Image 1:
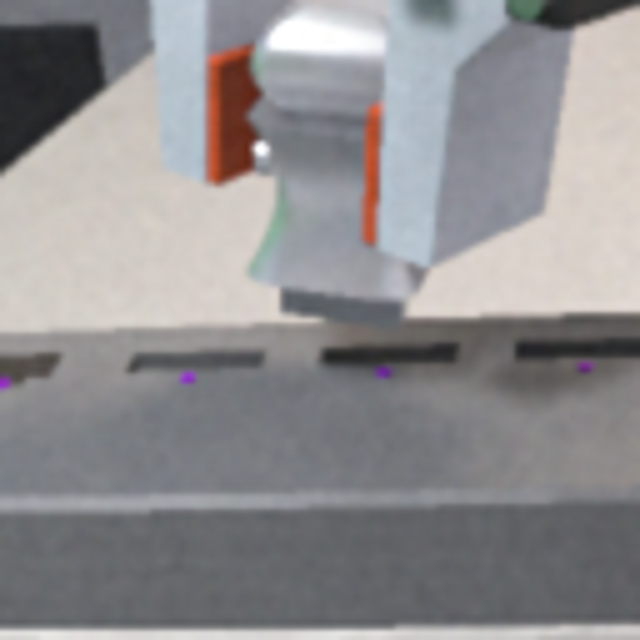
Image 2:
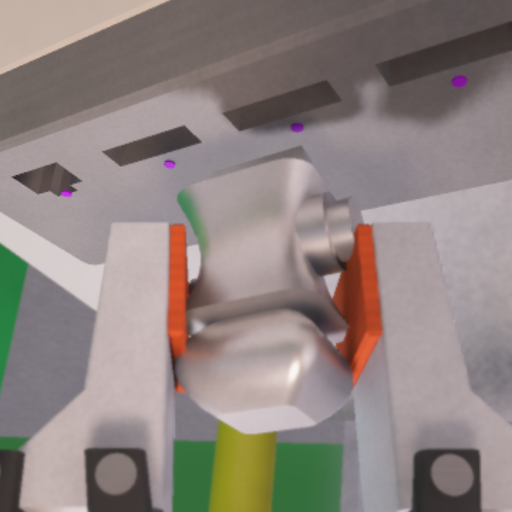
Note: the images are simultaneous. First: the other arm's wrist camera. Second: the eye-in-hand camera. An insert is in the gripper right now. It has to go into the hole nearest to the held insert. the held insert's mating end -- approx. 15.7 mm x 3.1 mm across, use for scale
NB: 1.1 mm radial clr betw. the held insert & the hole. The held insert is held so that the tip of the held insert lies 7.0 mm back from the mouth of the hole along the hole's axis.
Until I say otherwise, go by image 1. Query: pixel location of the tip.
(342, 316)
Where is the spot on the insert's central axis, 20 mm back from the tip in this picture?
(347, 166)
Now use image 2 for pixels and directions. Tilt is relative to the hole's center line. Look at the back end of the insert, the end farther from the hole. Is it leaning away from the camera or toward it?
Toward it
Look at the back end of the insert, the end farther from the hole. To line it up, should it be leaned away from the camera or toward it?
Away
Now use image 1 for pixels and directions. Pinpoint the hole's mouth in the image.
(388, 354)
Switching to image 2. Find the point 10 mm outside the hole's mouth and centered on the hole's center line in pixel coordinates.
(275, 163)
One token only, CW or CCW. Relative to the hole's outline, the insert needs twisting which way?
CCW
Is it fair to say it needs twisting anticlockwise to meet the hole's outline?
Yes
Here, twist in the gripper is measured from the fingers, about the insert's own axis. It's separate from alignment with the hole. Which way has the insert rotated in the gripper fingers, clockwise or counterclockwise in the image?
Counterclockwise
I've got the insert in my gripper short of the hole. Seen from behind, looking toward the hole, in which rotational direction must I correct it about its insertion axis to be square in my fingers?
Clockwise
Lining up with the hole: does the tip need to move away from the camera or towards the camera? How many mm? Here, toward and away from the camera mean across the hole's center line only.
5.2 mm towards
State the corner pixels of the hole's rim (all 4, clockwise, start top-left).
(221, 113), (326, 79), (342, 100), (239, 131)
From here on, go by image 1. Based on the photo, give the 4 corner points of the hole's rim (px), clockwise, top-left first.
(321, 347), (459, 343), (456, 361), (316, 366)
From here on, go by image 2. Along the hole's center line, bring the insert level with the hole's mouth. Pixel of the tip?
(263, 126)
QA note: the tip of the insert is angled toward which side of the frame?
Left
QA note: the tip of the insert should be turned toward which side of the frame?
Right
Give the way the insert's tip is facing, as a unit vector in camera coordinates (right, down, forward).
[0.01, -0.91, 0.42]
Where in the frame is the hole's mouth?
(280, 107)
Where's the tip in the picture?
(259, 164)
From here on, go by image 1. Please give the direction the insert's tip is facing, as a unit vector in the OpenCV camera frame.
[-0.05, 0.87, 0.49]
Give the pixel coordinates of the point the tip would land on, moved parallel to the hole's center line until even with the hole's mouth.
(347, 366)
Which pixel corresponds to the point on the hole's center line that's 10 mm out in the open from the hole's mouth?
(381, 282)
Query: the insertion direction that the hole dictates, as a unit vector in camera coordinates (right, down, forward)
[0.08, 0.88, 0.47]
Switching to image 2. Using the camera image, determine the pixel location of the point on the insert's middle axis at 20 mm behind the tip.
(262, 279)
